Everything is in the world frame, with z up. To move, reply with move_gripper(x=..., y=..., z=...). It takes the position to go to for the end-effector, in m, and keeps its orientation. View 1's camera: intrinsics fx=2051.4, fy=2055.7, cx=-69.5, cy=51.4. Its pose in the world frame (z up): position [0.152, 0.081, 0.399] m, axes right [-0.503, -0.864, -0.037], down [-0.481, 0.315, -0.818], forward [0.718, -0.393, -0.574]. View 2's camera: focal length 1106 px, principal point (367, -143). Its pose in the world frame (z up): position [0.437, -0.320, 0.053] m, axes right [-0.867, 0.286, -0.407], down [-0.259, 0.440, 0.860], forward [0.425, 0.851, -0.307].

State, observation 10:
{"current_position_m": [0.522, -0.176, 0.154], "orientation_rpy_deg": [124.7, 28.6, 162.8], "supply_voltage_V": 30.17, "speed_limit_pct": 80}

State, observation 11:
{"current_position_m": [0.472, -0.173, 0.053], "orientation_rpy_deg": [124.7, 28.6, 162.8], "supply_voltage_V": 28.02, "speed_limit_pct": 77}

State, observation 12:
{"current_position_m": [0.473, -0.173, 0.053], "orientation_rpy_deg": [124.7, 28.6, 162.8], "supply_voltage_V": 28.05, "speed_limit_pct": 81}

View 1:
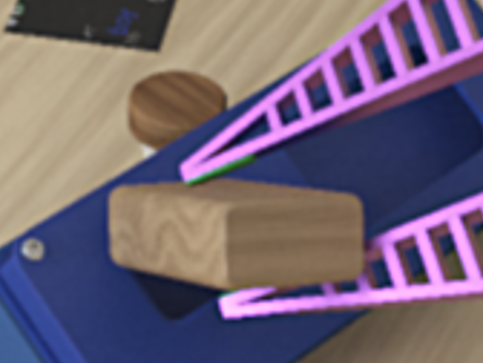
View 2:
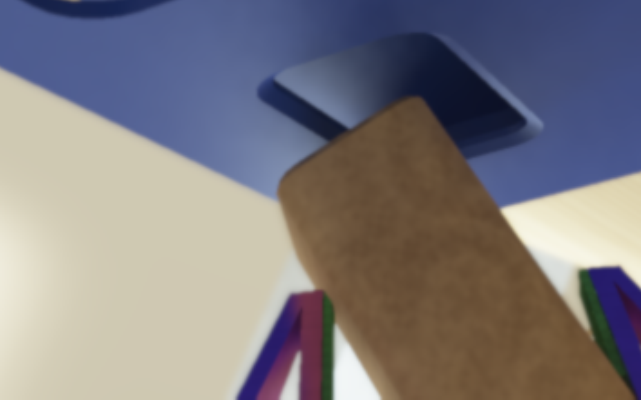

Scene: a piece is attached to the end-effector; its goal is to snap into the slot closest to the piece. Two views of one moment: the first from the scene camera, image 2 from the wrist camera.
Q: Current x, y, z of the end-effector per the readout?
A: [0.473, -0.173, 0.053]
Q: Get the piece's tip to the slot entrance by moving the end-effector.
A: move_gripper(x=0.467, y=-0.178, z=0.043)
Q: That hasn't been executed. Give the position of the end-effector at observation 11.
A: [0.472, -0.173, 0.053]
